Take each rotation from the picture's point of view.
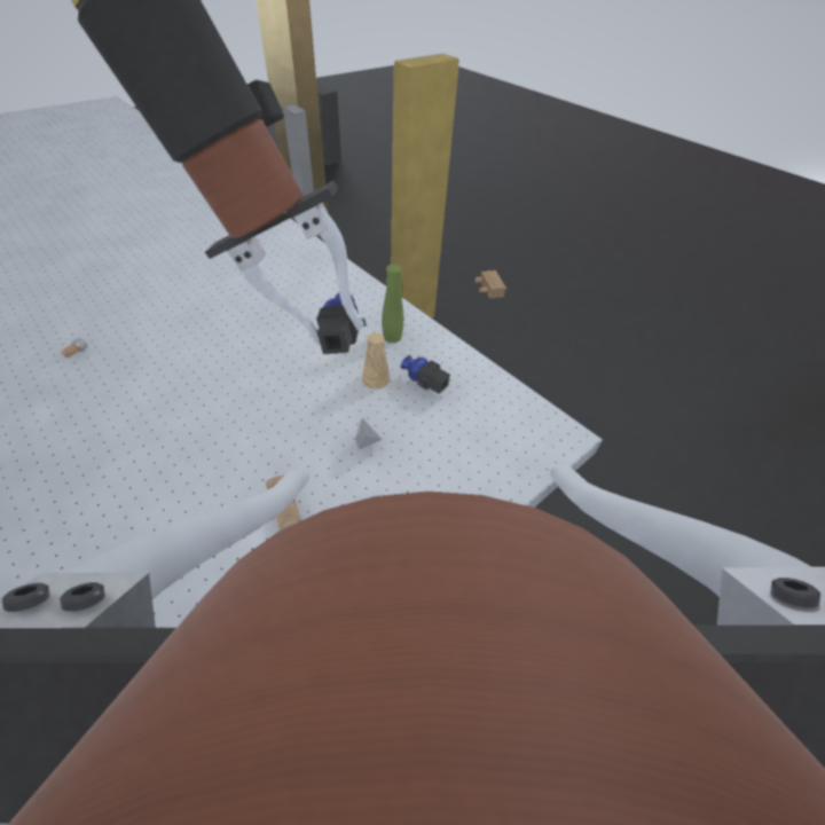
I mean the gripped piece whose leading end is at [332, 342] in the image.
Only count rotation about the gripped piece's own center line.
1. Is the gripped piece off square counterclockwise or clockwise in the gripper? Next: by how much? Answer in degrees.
Clockwise, 18.1 degrees
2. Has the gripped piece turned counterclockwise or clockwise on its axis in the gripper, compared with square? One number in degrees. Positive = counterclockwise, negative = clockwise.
-18.1
